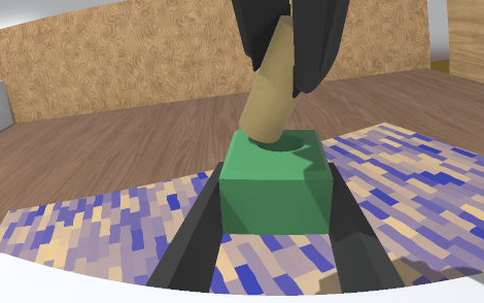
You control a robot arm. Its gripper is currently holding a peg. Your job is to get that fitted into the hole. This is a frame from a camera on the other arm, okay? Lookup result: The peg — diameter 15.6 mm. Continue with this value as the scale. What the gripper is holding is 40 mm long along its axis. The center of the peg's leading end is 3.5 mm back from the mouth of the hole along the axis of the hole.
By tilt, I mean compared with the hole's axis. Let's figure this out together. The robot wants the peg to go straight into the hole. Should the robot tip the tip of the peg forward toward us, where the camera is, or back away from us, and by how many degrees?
Forward toward us, 15 degrees.
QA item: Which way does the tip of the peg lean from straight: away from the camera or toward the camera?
The tip leans 15° away from the camera.
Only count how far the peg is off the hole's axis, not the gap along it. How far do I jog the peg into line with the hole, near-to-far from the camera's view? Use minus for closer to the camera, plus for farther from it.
-4.0 mm
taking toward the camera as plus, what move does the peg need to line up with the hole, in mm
+4.0 mm
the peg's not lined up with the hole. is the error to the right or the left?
to the left
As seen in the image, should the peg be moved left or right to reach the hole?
Right
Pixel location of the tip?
(259, 128)
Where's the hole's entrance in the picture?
(280, 141)
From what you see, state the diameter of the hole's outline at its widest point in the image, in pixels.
47 px
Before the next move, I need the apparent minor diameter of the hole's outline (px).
17 px
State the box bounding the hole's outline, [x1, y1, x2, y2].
[256, 133, 303, 150]
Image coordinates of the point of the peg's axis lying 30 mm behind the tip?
(291, 54)
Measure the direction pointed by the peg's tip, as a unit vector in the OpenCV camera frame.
[-0.35, 0.83, 0.43]
